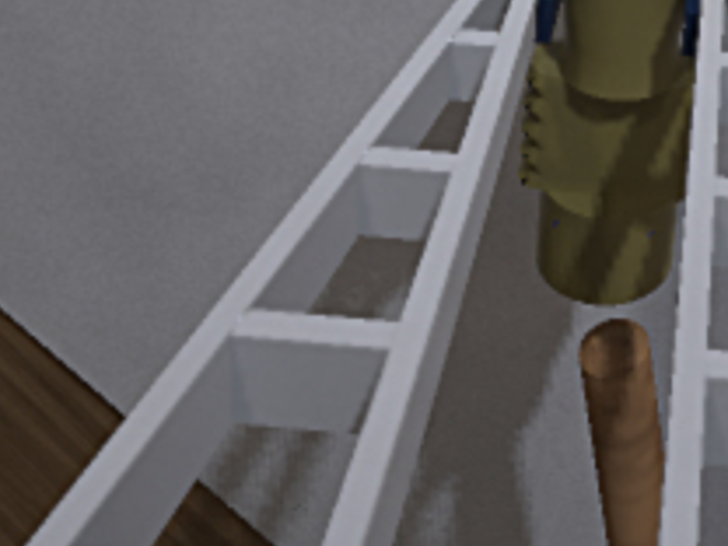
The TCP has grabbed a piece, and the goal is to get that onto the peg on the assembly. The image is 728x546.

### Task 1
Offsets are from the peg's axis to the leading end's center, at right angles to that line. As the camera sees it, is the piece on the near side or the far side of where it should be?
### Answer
the far side

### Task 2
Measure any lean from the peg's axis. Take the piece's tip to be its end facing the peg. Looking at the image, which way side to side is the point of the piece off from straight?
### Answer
Left

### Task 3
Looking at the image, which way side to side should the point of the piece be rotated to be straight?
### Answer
Right

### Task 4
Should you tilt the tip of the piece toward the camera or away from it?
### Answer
away
